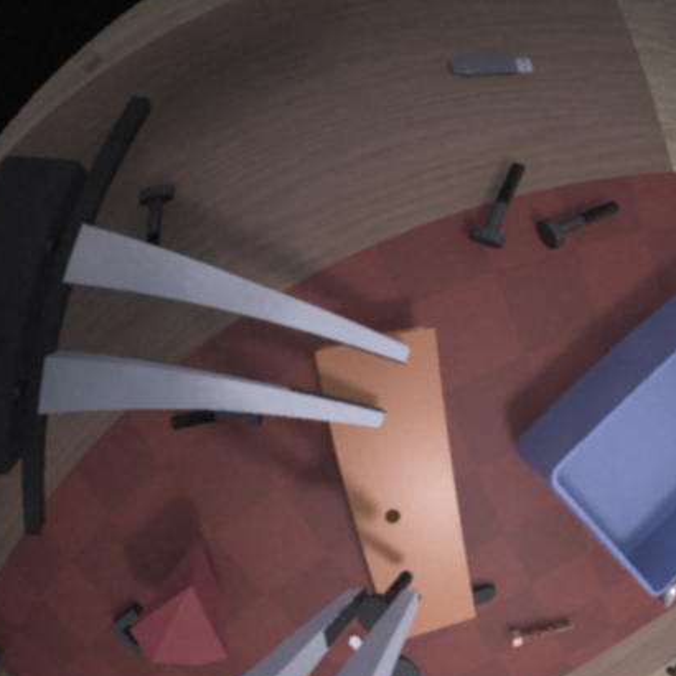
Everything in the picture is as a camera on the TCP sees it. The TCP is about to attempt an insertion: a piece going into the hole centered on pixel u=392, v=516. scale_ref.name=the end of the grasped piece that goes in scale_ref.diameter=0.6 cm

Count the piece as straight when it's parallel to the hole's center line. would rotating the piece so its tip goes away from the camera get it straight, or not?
no
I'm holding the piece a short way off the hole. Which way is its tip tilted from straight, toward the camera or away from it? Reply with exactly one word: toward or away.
away
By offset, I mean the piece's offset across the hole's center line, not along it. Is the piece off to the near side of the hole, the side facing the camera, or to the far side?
far
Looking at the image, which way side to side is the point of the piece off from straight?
Right
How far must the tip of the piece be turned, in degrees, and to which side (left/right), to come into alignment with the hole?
22 degrees, left
